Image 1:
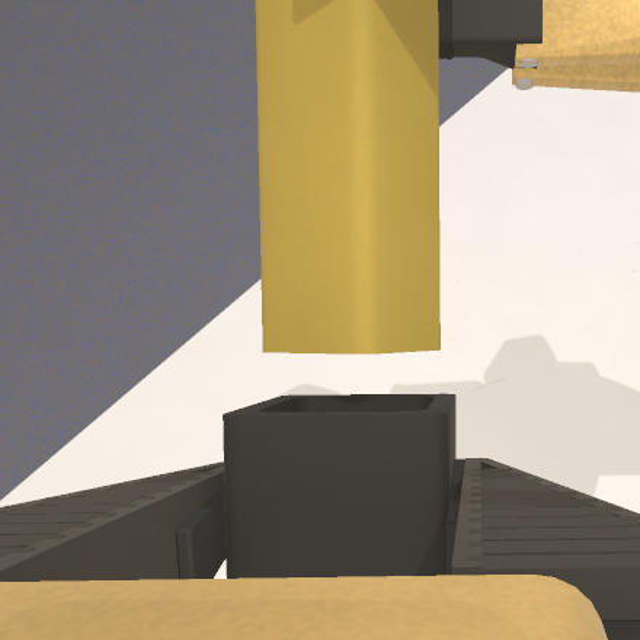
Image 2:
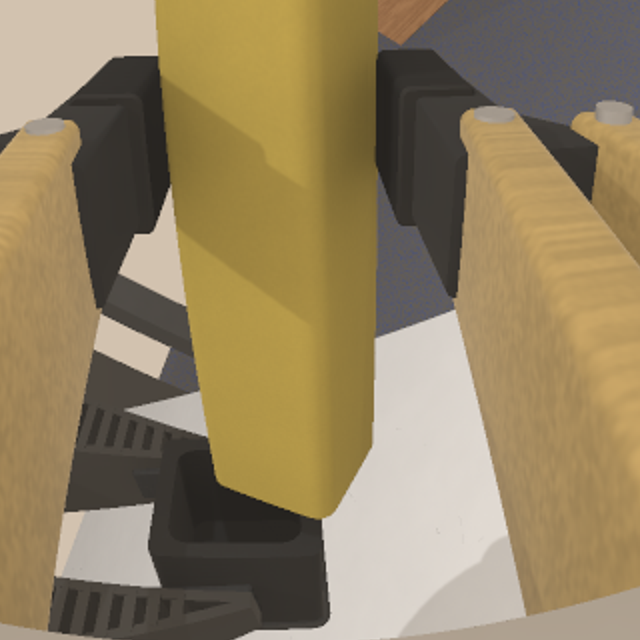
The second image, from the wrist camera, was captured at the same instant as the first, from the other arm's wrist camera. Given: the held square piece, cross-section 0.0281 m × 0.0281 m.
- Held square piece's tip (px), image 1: [354, 351]
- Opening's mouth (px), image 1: [354, 403]
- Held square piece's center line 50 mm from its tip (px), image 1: [351, 107]
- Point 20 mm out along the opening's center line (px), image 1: [352, 296]
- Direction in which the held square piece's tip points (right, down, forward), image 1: [0.00, 1.00, 0.05]
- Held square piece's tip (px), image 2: [296, 459]
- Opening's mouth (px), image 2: [235, 494]
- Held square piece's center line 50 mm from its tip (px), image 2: [283, 277]
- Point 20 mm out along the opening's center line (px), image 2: [227, 437]
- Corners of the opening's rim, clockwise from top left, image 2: [178, 449], [297, 448], [302, 541], [166, 541]
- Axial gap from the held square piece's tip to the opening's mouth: 9.5 mm
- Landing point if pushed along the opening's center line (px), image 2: [297, 485]
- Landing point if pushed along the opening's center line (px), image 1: [355, 396]

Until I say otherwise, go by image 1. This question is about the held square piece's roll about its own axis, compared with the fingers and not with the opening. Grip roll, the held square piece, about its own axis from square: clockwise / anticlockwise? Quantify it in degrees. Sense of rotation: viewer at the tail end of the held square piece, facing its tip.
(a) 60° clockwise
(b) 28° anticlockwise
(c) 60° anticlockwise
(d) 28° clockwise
d

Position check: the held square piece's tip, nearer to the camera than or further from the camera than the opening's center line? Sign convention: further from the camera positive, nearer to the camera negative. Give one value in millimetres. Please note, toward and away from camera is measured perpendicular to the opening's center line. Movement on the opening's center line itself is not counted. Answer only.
14.4

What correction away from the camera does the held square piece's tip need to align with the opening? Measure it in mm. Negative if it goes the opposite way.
-14.4

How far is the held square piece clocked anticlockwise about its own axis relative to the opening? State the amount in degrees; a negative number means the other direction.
-28
